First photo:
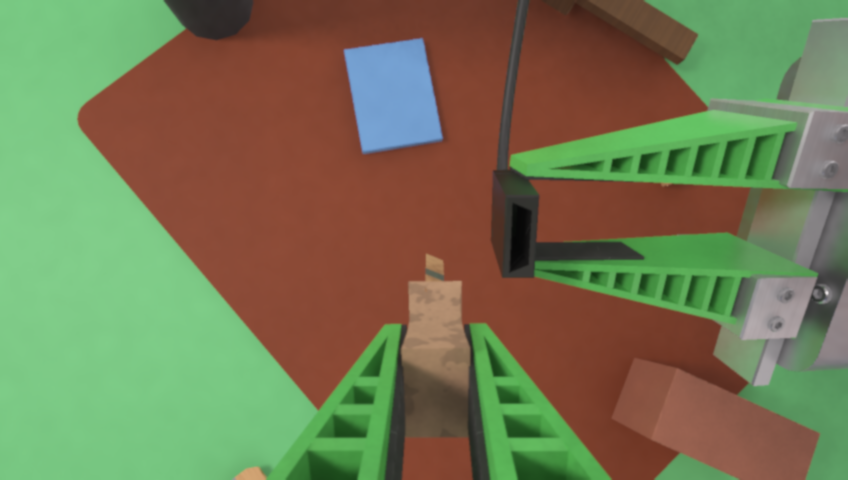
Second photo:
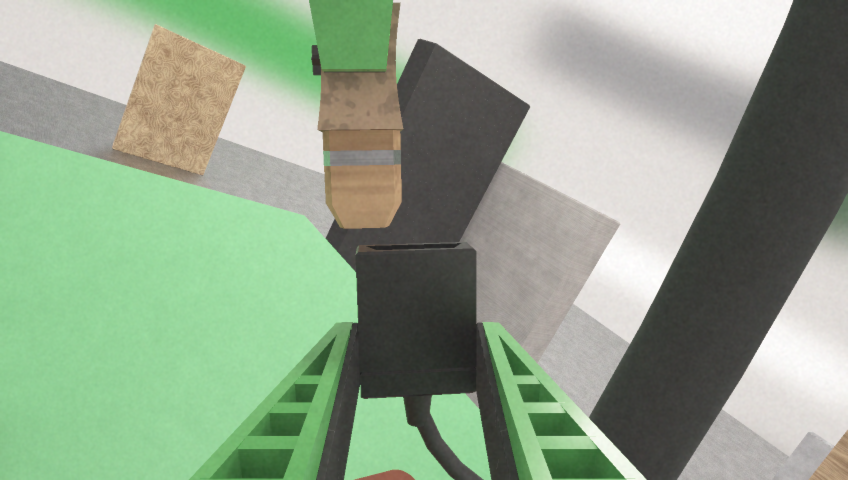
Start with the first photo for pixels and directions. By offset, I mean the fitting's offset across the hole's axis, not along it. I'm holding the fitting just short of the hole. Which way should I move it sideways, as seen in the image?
Right.

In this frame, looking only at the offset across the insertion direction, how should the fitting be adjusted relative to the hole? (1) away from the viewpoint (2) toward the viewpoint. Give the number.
2

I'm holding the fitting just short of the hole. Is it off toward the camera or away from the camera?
It's off away from the camera.

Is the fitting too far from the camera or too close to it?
Too far from the camera, by 4.3 mm.
